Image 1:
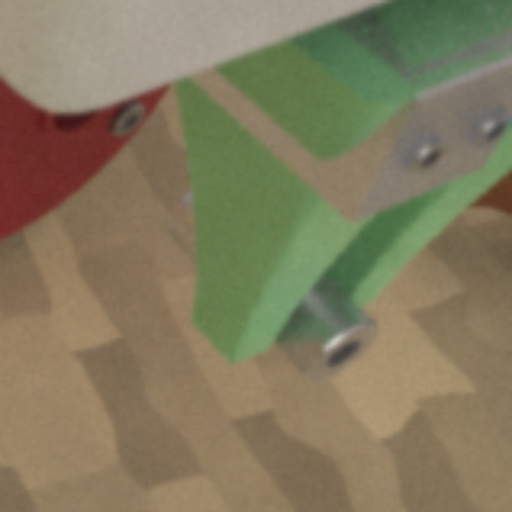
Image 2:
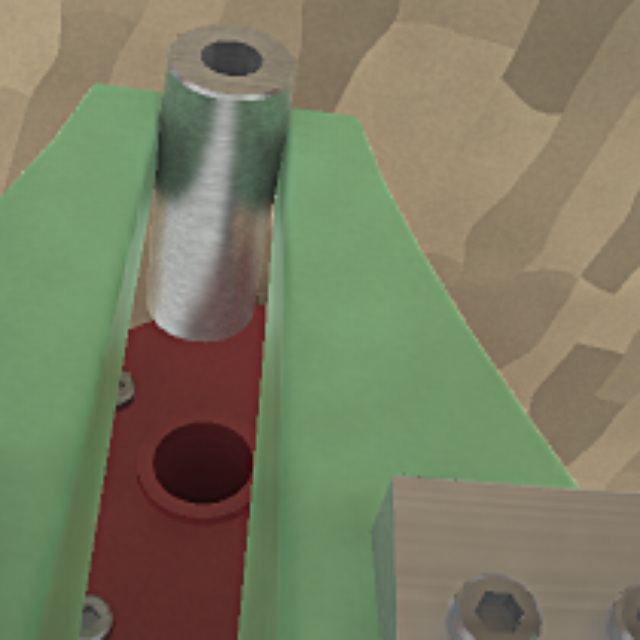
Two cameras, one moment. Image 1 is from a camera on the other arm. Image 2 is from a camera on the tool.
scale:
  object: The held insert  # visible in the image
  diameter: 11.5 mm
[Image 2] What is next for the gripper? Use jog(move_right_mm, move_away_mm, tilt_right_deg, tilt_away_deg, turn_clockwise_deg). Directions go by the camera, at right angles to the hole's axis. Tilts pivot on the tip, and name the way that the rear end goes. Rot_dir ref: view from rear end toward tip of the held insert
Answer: jog(0.0, -3.1, -6, 1, 0)
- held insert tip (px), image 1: (196, 209)
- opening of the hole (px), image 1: (84, 100)
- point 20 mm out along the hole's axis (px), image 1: (174, 174)
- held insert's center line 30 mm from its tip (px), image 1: (339, 349)
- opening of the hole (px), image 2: (203, 462)
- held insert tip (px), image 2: (200, 300)
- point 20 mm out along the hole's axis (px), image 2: (201, 356)
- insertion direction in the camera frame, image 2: [0.00, 0.75, 0.66]
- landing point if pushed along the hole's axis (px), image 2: (202, 441)
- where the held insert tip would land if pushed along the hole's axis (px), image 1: (81, 114)
